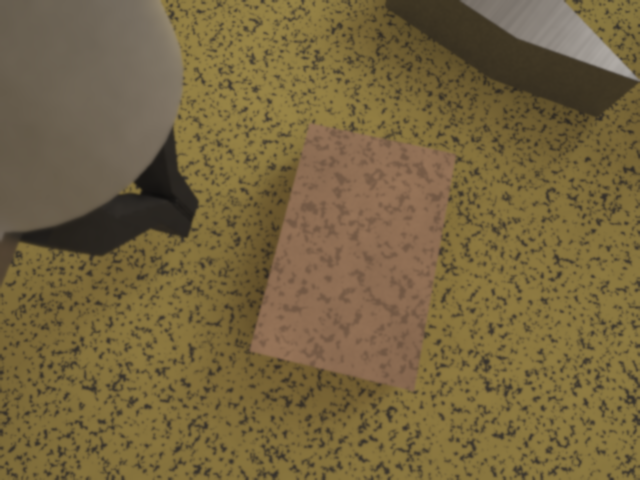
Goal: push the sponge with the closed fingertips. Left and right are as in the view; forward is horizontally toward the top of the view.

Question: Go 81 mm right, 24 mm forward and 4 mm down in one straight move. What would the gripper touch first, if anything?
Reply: The sponge
